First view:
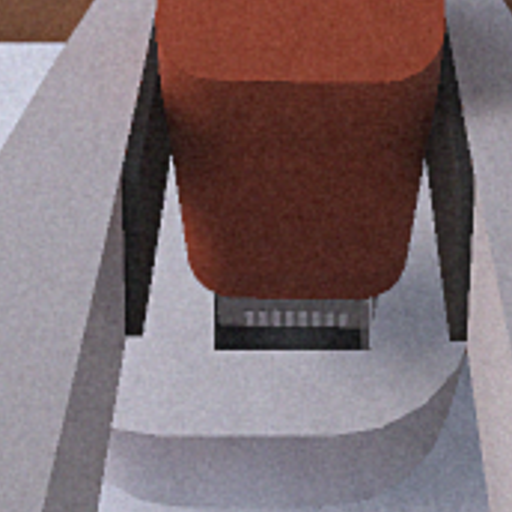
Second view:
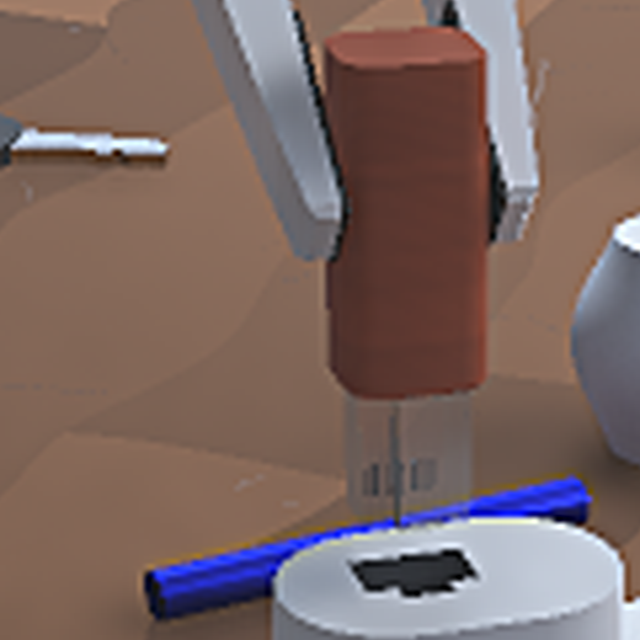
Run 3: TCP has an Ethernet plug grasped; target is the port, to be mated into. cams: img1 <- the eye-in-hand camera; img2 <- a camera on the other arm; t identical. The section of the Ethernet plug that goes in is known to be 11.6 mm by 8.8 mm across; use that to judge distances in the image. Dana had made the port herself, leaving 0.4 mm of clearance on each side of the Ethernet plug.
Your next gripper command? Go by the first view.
Move the Ethernet plug 0.7 mm farther from the camera. Then slide it straight in.
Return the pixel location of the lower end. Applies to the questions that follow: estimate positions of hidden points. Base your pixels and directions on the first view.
(296, 284)
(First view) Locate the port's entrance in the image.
(291, 304)
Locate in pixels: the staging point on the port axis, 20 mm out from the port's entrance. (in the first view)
(291, 212)
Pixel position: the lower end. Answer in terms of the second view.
(408, 509)
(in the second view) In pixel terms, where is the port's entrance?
(413, 570)
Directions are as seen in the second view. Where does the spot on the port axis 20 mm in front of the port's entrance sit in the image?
(413, 395)
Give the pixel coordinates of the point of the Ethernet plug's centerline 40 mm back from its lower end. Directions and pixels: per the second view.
(405, 138)
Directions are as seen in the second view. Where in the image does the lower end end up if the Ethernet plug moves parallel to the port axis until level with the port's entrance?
(408, 568)
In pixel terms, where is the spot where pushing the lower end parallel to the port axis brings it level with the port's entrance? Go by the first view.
(296, 312)
